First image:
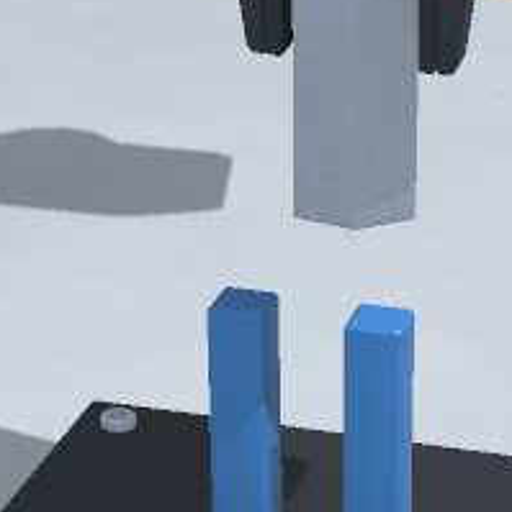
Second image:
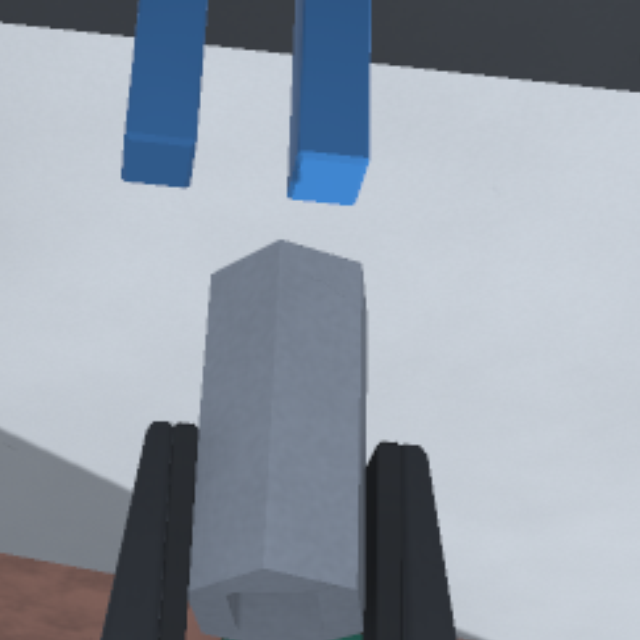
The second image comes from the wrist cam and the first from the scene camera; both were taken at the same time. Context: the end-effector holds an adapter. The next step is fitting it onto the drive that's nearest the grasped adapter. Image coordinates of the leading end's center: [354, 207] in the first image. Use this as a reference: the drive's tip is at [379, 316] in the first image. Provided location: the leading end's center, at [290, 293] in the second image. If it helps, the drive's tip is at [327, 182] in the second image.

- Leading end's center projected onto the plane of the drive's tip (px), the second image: [295, 180]

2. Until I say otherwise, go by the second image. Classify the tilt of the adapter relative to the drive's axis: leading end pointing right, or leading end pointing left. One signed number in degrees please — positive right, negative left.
0

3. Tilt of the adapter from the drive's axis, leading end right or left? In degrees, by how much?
0 degrees
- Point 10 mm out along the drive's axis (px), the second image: [324, 274]

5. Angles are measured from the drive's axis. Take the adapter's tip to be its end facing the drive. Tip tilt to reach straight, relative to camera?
3° toward the camera.

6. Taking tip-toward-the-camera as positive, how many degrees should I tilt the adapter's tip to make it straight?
3 degrees
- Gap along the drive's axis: 12 mm

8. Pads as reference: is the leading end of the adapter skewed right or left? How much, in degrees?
Right, 1 degree
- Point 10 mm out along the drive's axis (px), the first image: [380, 230]
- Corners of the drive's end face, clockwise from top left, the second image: [302, 158], [364, 165], [351, 205], [291, 199]
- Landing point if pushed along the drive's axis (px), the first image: [353, 313]

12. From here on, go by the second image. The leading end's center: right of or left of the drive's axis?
Left

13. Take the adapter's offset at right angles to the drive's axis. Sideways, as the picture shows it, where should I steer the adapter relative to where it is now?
Further right

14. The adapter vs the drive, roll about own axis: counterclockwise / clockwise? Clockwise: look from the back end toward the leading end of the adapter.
Counterclockwise

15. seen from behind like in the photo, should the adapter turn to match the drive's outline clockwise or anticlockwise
clockwise
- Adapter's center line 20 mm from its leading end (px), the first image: [355, 19]
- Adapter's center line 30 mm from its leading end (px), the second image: [276, 611]

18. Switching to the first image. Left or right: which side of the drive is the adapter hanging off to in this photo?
left

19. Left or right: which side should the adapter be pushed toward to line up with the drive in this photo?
right

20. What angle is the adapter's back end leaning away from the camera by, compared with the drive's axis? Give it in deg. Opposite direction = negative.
+3

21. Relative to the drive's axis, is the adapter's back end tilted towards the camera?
No
